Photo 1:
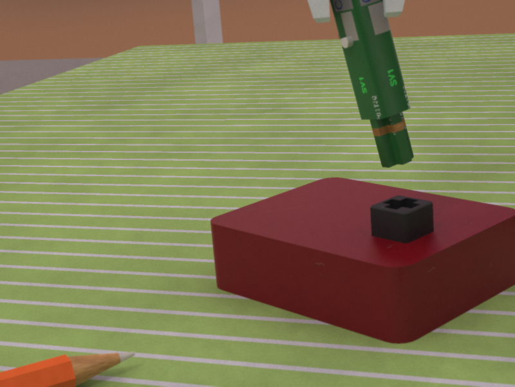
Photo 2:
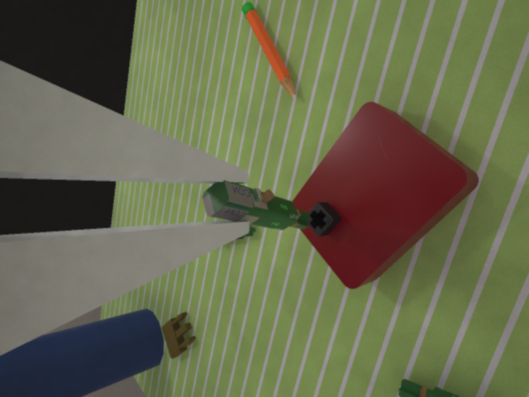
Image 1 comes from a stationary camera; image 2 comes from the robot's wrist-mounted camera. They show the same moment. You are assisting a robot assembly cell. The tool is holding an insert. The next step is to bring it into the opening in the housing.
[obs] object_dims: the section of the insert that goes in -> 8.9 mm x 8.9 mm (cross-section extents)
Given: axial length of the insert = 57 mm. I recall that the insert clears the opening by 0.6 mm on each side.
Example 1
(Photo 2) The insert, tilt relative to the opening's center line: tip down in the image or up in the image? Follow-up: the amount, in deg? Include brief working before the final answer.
Tip at (303, 220)
50 mm back along its center line: (229, 201)
If it were straight, that would be at (221, 227)
The difference has a component of 25.3 px up in the image
At about 2.7 px/mm, that's 25.3 / 2.7 = 9.4 mm
Its tail end leans asin(9.4 / 50) = 11° that way, so its tip points down in the image
Answer: down, 11 degrees
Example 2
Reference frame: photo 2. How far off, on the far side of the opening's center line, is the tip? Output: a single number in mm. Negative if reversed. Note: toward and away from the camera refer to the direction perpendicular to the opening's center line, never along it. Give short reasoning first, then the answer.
Photo 2: tip at (303, 220), opening at (317, 219)
Photo 1: tip at (398, 162), opening at (401, 203)
Let g be the gap along the axis, d the offset away from photo 2's camera, and s the offset downward in photo 2
s ≈ -0.4 mm
In photo 2 it looks 7.1 mm out along the axis: 0.57 g + 0.82 d = 7.1
In photo 1 it looks 11.4 mm out along the axis: 0.96 g - 0.29 d + 0.06 s = 11.4
Solving: g = 12.0 mm, d = 0.3 mm
Answer: 0.3
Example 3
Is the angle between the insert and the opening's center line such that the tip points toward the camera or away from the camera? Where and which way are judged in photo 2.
away
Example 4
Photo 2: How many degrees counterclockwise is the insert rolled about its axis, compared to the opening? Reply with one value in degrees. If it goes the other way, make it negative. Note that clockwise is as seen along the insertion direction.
-15
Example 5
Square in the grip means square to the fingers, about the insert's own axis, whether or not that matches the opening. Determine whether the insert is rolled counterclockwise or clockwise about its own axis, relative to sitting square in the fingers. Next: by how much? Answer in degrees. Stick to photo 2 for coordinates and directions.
counterclockwise, 31 degrees
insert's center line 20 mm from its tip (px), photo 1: (380, 93)
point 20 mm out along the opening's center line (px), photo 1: (398, 134)
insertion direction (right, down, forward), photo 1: [0.08, 0.96, 0.28]
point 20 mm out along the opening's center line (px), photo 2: (293, 221)
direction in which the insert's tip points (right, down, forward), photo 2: [0.63, 0.19, 0.75]
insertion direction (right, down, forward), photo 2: [0.70, -0.01, 0.72]
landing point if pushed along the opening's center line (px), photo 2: (317, 218)
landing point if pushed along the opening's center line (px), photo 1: (400, 204)
